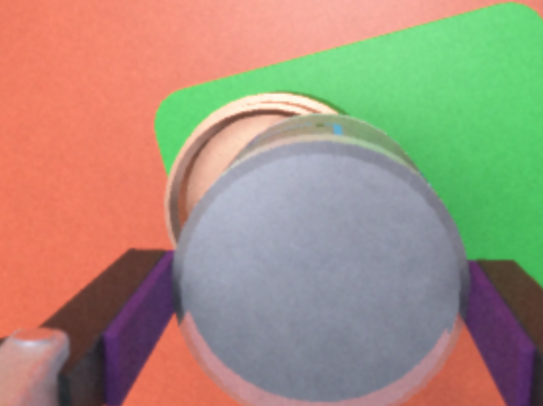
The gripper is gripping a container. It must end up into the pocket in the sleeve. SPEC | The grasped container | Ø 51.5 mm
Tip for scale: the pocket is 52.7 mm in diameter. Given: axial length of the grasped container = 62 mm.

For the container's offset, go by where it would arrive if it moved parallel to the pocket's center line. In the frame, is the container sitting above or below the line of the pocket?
Above

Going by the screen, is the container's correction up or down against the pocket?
The correction is down on the screen.

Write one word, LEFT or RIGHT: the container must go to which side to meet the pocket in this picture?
LEFT

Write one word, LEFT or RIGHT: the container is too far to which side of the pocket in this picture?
RIGHT

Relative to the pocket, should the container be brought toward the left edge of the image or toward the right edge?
It should be brought toward the left edge.

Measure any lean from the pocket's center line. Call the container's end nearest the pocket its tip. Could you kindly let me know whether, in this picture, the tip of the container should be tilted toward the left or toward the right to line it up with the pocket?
The tip should be tilted toward the right.

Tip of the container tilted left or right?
Left

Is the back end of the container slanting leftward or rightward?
It slants rightward.
